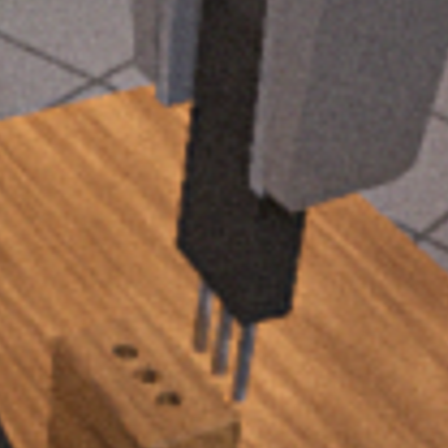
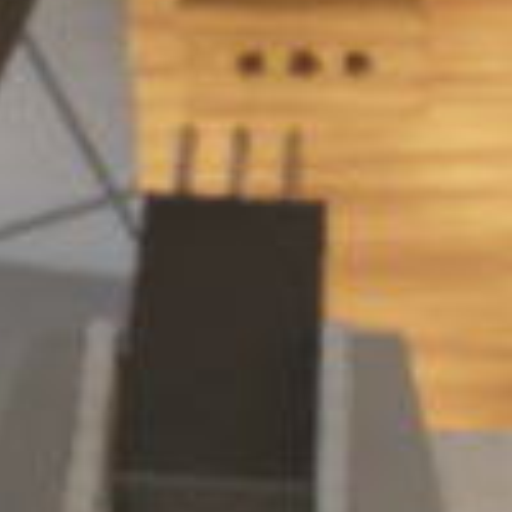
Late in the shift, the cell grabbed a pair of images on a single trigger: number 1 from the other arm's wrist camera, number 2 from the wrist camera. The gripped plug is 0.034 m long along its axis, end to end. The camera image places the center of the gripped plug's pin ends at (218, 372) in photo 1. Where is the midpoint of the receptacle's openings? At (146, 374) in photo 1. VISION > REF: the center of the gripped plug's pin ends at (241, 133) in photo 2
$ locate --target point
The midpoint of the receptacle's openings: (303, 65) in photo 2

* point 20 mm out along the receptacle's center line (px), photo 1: (165, 174)
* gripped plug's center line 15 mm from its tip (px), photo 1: (239, 221)
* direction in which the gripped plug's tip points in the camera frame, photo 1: [-0.04, 0.86, 0.51]
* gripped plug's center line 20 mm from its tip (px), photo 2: (226, 337)
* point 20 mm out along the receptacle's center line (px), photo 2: (294, 257)
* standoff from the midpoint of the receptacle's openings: 2 mm
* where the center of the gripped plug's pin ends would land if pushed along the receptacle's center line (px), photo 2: (242, 117)
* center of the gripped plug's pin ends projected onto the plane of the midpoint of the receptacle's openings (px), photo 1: (216, 388)
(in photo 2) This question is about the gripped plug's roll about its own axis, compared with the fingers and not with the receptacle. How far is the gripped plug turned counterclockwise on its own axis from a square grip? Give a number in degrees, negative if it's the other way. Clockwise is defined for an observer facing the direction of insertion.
-4
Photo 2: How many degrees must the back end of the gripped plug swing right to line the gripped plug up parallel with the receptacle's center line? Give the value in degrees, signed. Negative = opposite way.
0
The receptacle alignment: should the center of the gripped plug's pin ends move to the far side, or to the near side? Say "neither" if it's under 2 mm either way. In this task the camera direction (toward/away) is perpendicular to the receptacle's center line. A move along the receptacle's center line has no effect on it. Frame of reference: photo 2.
near side
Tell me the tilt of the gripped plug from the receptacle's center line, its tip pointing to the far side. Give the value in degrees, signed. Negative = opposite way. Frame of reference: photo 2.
-1
